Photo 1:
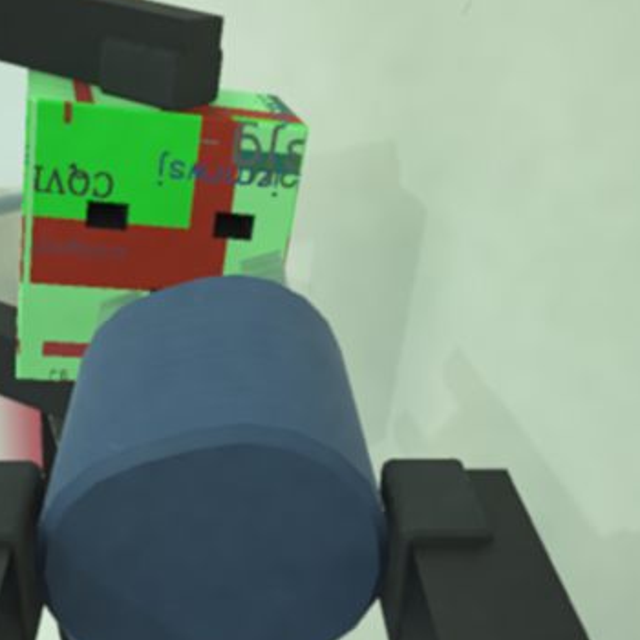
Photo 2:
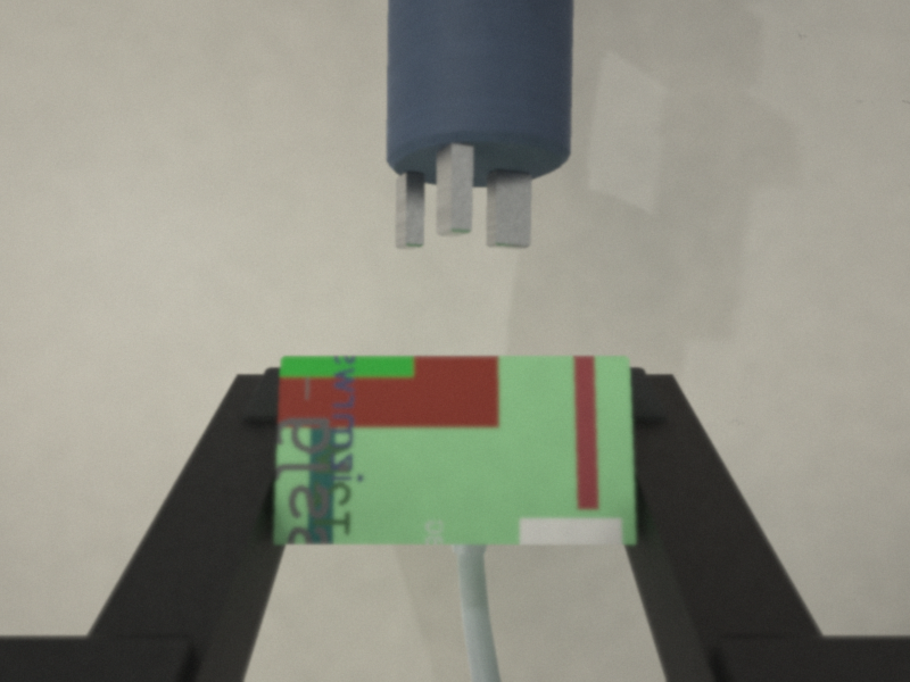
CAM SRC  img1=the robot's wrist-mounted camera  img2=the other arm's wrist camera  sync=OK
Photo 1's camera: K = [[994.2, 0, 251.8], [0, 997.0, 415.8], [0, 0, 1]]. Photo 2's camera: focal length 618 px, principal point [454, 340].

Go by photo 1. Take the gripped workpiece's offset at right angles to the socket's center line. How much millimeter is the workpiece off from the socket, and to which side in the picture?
4 mm to the right
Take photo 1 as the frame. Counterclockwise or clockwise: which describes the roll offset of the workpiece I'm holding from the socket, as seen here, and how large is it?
Counterclockwise, 25°.
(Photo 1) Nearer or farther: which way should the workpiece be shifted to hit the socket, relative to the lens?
Nearer
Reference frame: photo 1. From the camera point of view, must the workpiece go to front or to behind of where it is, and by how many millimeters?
To front, 3 mm
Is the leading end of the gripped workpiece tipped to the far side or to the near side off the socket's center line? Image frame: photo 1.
Far side
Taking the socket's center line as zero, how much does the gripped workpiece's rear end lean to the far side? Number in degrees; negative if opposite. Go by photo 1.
-3
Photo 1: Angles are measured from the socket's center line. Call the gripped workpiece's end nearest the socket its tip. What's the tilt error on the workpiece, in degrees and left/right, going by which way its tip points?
8° right
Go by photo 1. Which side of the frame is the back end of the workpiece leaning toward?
Left
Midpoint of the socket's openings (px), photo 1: [165, 273]
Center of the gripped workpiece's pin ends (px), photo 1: [212, 340]
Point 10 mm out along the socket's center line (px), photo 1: [172, 294]
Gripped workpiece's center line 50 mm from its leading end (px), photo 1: [212, 526]
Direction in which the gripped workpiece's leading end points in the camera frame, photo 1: [-0.04, -0.49, 0.87]
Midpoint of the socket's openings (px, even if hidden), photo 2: [469, 369]
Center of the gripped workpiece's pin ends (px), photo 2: [474, 245]
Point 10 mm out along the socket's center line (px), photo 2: [468, 315]
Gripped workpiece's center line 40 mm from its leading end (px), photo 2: [477, 38]
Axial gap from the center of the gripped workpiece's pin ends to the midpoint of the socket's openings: 0.025 m
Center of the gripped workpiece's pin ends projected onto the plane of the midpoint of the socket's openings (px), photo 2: [475, 371]
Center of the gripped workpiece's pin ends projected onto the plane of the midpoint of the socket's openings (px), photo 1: [190, 281]
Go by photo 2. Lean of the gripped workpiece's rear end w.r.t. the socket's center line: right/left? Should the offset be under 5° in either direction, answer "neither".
neither
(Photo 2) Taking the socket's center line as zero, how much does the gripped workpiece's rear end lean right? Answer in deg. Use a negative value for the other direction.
1
